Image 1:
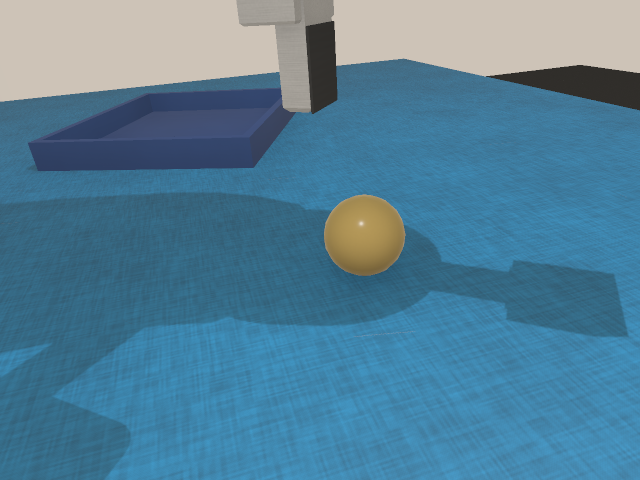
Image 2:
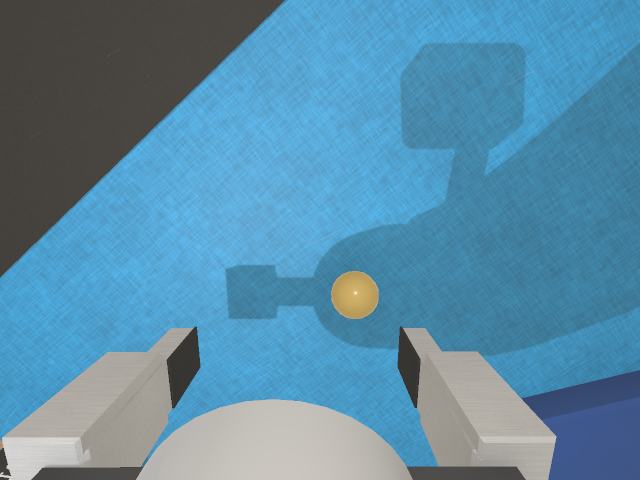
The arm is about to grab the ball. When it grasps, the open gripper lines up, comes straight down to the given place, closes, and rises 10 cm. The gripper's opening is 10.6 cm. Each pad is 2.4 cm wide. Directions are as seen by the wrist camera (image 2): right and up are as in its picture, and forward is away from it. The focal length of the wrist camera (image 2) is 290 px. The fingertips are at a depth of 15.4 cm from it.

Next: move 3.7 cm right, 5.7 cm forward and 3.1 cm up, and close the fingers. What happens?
It's held firmly, and lifts cleanly.

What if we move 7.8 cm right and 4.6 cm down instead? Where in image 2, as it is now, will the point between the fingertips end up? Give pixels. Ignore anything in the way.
(446, 432)

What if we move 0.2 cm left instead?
(294, 347)

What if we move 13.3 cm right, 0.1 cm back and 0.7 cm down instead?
(550, 361)

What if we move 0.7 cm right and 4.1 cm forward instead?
(314, 324)
